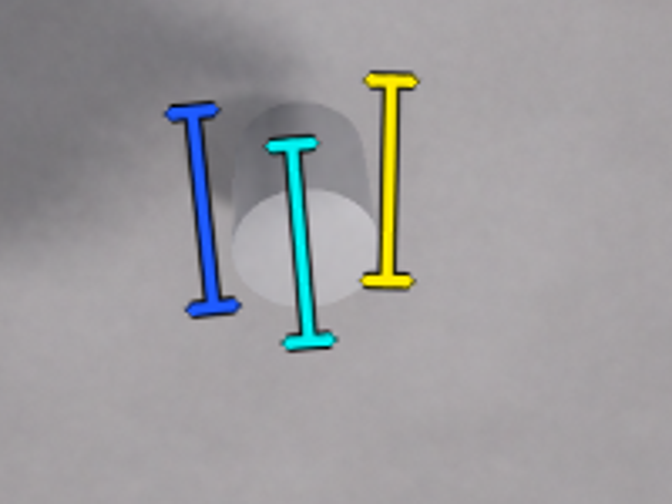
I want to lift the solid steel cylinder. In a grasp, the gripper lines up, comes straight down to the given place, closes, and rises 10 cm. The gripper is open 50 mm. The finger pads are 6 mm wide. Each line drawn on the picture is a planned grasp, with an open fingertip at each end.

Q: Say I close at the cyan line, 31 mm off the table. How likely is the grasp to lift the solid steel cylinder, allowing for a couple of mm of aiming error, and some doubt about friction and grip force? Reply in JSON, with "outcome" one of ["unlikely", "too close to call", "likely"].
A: {"outcome": "likely"}
